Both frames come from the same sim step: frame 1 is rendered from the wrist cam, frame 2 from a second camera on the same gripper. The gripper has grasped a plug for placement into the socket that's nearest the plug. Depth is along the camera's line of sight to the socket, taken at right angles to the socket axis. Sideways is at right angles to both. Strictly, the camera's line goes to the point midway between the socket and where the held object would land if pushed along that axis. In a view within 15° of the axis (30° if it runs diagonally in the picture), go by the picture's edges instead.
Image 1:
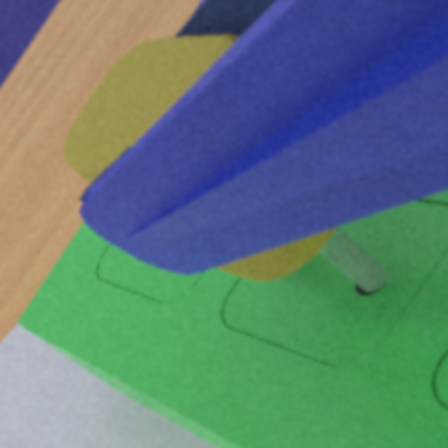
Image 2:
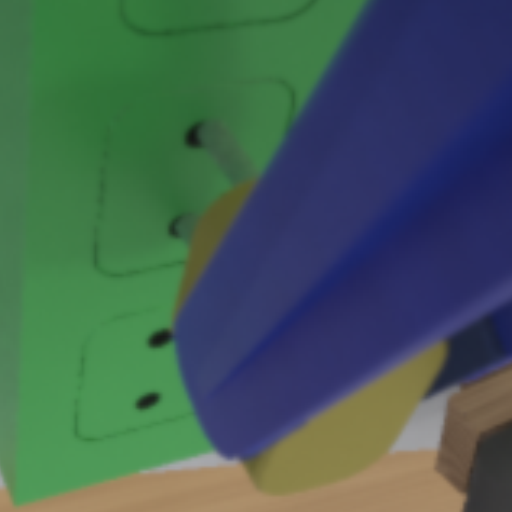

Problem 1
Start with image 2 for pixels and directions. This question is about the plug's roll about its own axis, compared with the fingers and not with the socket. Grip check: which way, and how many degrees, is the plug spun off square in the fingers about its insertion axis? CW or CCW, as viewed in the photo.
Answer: CW 9°
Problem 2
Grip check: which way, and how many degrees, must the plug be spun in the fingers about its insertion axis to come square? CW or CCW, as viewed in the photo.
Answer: CCW 9°
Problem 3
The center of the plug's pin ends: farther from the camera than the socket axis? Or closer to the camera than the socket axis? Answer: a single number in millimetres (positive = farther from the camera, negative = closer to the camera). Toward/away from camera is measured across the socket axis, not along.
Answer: -2.0
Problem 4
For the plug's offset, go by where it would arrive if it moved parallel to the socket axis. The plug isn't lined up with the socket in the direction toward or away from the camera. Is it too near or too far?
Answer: Too near
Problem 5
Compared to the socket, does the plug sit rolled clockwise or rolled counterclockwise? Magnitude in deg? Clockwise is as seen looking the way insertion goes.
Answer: 2 degrees clockwise
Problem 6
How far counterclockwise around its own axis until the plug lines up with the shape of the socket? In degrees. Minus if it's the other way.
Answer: 2
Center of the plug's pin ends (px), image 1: [333, 268]
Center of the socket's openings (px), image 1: [328, 270]
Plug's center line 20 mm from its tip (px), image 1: [256, 202]
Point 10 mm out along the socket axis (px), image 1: [291, 239]
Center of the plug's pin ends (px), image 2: [198, 176]
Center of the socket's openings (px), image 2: [192, 181]
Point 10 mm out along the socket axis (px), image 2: [221, 226]
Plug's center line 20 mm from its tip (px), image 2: [259, 270]
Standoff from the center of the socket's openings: 1.4 mm
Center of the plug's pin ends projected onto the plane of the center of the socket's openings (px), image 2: [194, 170]
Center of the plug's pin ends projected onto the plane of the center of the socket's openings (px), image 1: [338, 272]
